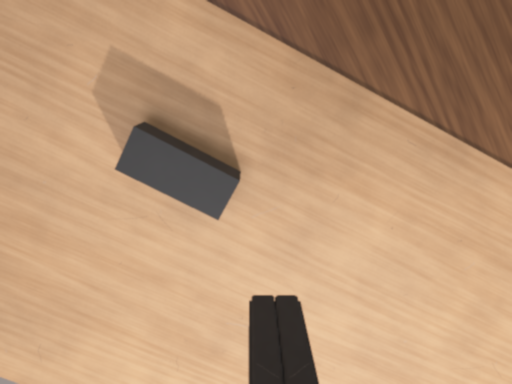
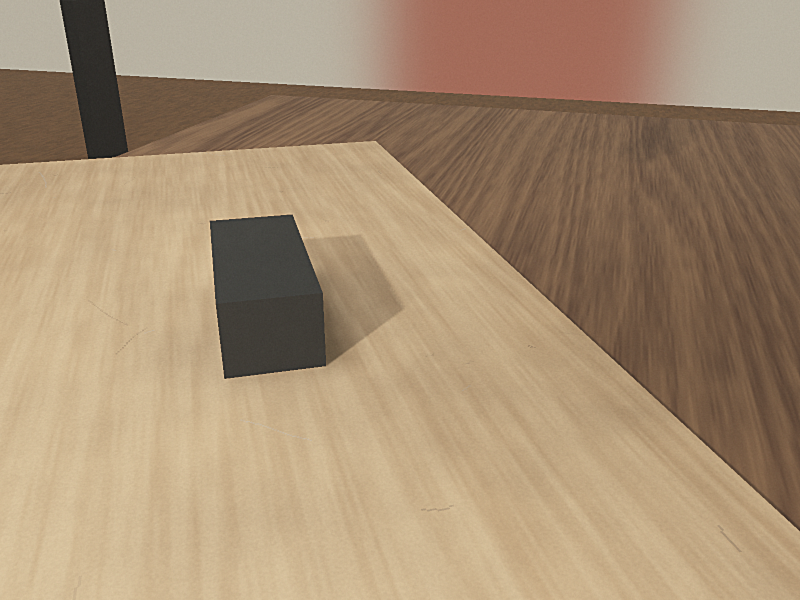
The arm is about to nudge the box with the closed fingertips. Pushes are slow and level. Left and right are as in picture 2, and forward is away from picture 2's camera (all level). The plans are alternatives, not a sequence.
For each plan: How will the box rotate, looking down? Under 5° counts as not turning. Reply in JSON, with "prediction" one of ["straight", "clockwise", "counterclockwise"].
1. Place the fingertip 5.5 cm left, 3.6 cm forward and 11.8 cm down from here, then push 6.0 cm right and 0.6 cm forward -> {"prediction": "counterclockwise"}
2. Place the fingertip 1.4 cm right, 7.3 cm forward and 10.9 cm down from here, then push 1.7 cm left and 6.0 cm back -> {"prediction": "clockwise"}
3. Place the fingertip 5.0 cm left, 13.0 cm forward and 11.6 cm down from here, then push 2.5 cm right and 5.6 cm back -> {"prediction": "straight"}
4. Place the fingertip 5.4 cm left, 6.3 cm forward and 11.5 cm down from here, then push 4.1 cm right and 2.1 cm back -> {"prediction": "counterclockwise"}
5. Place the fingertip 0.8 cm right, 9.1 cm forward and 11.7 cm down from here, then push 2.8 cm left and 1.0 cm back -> {"prediction": "counterclockwise"}
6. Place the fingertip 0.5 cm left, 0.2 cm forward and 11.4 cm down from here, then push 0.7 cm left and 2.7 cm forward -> {"prediction": "straight"}
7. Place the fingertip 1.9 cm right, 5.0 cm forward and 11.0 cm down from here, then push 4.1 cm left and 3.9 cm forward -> {"prediction": "counterclockwise"}
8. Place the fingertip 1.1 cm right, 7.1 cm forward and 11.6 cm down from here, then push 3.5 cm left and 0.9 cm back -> {"prediction": "counterclockwise"}
